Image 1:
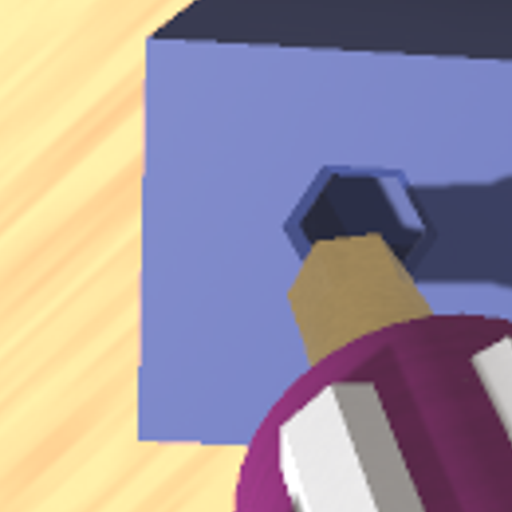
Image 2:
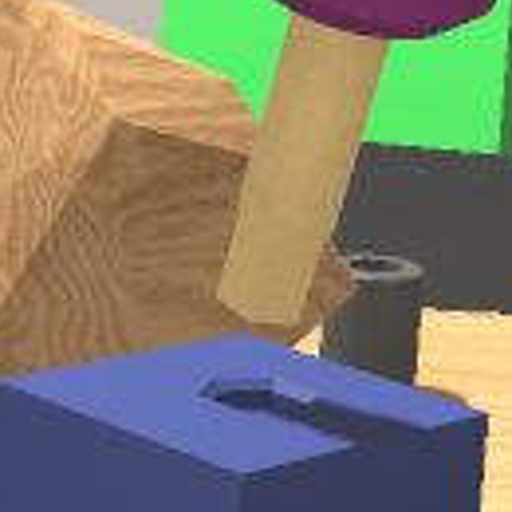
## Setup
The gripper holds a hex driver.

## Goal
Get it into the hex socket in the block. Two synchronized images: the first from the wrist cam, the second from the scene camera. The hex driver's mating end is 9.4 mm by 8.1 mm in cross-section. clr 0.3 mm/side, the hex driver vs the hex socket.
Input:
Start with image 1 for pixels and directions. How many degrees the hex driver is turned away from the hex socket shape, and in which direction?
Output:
5° counterclockwise
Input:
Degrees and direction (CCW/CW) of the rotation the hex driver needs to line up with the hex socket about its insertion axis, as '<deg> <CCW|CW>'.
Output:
5 CW
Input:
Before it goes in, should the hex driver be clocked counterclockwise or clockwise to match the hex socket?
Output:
clockwise
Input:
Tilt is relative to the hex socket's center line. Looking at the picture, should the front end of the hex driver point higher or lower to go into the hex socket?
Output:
lower
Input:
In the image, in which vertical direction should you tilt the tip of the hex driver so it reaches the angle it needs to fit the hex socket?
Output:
Down
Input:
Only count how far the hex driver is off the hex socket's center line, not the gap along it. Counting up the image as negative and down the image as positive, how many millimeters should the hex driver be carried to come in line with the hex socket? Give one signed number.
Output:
-2 mm
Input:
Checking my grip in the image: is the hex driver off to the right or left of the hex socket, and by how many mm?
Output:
Right, 1 mm
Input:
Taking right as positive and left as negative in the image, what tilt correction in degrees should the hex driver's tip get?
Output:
19°
